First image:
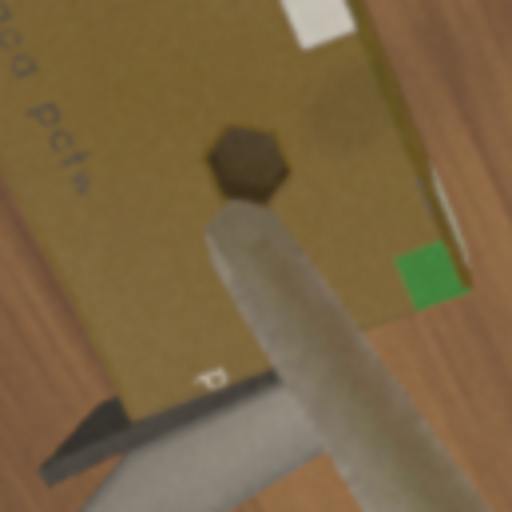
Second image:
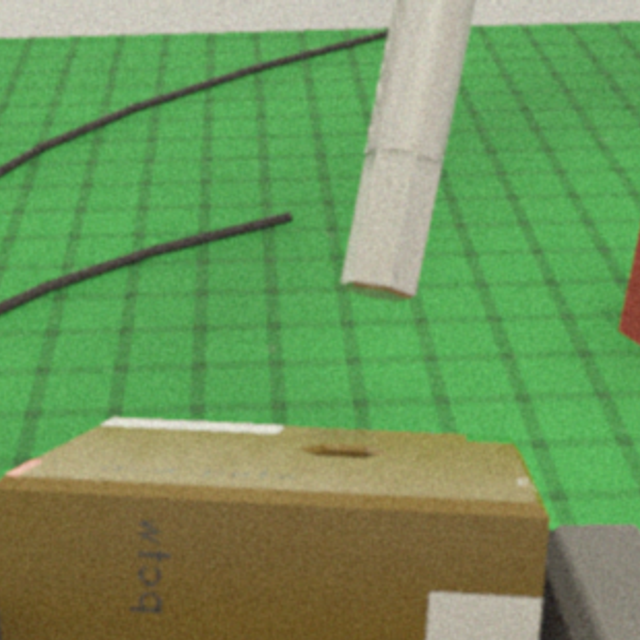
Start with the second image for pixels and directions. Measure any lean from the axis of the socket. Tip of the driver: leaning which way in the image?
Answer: Left

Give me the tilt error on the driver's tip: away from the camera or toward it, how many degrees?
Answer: Toward the camera, 11°

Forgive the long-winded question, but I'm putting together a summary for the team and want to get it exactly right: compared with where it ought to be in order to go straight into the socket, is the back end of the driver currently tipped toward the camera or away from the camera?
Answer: Away

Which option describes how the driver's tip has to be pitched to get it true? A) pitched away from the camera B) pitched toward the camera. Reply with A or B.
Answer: A

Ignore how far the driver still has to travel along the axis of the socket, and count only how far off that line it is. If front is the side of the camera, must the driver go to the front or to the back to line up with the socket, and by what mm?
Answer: To the back, 1 mm.

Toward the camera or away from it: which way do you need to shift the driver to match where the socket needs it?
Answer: Away

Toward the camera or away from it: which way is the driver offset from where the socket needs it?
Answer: Toward

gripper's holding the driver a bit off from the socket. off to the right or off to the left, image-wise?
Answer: to the right

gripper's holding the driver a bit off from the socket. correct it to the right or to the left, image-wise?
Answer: to the left

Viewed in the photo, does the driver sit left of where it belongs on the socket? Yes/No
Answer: No
